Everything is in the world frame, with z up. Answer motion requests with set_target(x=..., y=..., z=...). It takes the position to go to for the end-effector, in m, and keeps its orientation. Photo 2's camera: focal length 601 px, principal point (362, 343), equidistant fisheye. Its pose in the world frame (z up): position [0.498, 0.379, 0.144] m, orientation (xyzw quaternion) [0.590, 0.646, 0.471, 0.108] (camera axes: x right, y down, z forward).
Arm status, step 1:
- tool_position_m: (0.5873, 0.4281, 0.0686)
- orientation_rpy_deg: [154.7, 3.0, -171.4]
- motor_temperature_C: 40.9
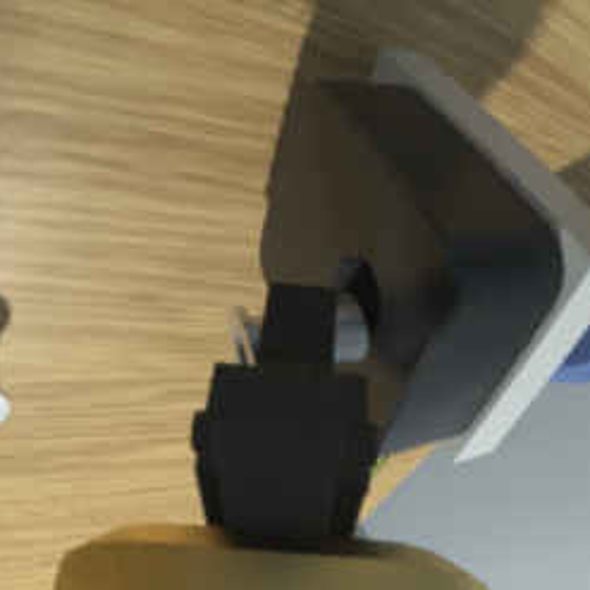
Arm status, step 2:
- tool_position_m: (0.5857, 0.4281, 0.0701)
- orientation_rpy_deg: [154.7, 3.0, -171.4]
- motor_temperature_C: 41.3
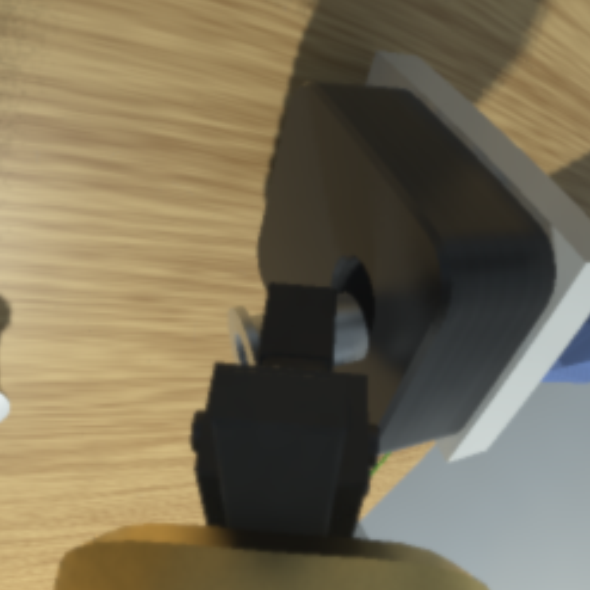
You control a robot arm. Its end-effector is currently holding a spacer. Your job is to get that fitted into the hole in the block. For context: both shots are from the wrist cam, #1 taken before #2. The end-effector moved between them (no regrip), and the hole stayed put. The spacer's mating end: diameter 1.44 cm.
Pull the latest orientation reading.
[154.7, 3.0, -171.4]
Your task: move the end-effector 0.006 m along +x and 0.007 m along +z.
set_target(x=0.5917, y=0.4281, z=0.0771)
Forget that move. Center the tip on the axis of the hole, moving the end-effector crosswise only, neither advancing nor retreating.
set_target(x=0.5859, y=0.4281, z=0.0623)
